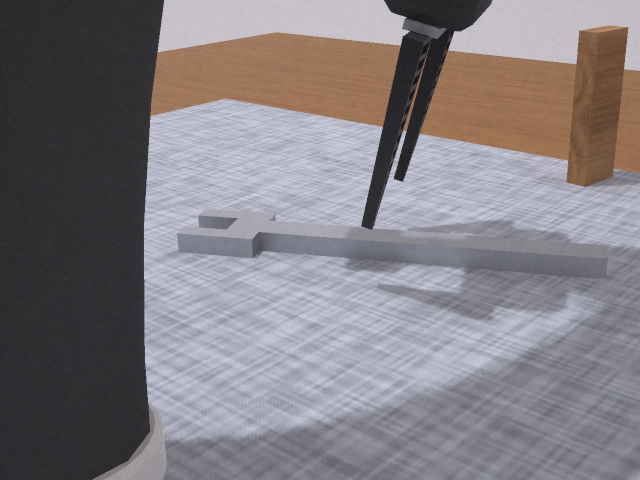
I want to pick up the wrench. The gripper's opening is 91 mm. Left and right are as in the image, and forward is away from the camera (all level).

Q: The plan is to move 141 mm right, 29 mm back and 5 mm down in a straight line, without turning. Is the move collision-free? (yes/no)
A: yes
